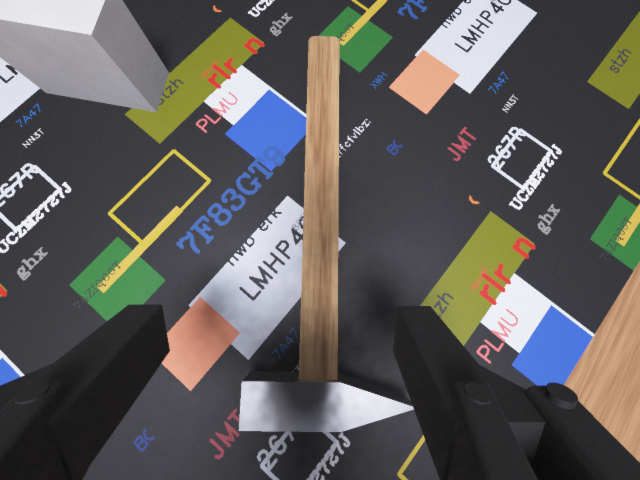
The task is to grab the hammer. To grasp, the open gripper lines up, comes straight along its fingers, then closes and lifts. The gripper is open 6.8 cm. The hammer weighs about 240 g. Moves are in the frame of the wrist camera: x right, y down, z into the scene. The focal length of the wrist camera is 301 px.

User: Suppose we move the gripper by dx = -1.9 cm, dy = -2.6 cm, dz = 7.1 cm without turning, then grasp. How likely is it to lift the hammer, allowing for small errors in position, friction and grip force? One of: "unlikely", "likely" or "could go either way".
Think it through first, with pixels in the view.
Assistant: Open fingertips: (199, 240) and (326, 241)
Their height above the table: 1.2 cm
Way in: a finger hits the hammer at (338, 261).
Answer: unlikely
